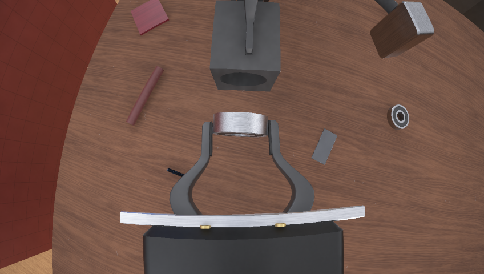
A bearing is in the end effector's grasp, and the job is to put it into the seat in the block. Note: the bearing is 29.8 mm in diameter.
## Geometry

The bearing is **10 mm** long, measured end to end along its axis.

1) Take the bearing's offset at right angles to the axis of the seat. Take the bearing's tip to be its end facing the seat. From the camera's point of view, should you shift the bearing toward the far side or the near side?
The far side
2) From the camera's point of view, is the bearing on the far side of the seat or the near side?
The near side
